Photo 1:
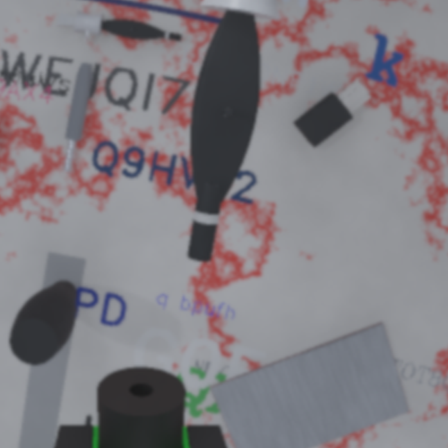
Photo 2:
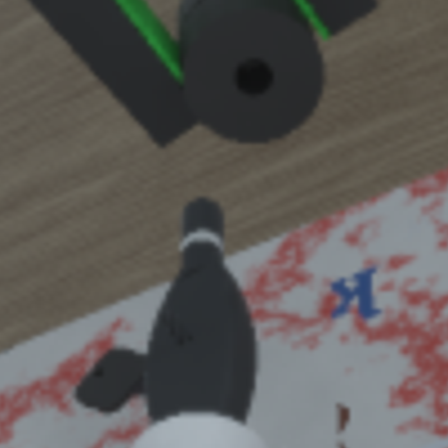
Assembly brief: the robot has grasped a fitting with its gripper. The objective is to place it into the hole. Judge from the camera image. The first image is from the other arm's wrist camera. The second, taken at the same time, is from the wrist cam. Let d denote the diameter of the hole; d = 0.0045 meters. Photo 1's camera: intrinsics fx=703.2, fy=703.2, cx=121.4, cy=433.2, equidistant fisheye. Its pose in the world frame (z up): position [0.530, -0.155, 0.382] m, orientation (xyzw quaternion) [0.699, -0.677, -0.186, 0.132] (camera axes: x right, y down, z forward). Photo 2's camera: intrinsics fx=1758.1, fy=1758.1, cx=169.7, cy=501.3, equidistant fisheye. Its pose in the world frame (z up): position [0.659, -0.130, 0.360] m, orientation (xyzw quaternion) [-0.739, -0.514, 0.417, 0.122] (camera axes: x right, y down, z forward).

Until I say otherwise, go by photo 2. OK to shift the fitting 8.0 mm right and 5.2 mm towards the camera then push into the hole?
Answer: No. Swing the fitting's tail end 4.2° right and 8.3° towards the camera, pivoting on its tip. Then make that move, and guide it straight in.
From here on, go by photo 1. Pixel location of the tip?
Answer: [199, 258]
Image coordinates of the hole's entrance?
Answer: [141, 389]
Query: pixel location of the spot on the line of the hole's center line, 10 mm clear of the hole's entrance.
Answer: [142, 342]
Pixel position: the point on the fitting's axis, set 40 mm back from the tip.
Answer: [238, 22]
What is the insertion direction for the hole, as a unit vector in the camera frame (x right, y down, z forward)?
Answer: [0.00, 0.80, 0.60]
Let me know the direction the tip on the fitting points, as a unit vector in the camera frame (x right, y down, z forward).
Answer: [-0.13, 0.85, 0.52]
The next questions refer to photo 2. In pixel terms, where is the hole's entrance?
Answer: [253, 77]
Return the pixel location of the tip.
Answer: [202, 214]
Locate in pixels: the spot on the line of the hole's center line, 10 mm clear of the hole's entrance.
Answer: [260, 105]
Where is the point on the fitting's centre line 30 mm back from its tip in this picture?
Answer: [200, 389]
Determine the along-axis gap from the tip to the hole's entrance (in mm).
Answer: 25.8 mm
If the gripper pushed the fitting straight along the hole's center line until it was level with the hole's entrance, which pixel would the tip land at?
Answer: [193, 129]
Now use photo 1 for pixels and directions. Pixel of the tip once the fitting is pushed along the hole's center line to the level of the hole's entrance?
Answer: [191, 386]
